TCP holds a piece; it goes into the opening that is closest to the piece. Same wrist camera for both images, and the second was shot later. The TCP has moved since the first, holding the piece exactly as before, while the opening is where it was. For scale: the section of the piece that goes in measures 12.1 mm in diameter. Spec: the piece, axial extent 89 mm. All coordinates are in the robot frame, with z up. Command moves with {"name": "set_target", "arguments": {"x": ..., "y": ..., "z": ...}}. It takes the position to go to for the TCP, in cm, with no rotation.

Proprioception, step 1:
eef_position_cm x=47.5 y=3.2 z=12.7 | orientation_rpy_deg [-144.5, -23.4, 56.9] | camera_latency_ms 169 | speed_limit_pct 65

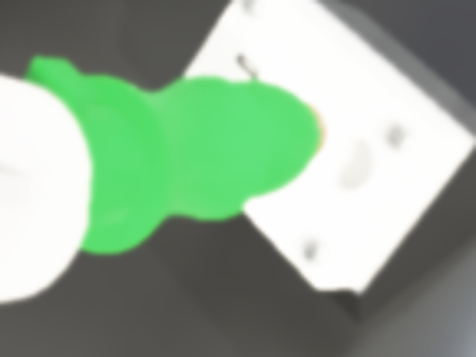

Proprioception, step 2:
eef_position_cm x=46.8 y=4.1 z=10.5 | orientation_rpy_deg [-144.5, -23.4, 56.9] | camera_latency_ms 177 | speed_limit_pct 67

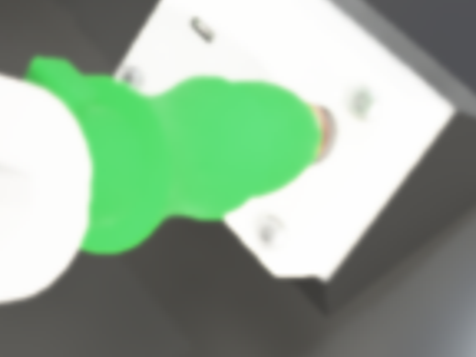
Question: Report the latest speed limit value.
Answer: 67%

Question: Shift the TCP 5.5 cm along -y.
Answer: {"name": "set_target", "arguments": {"x": 46.8, "y": -1.4, "z": 10.5}}

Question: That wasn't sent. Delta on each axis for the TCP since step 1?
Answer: x=-0.7 y=0.9 z=-2.2
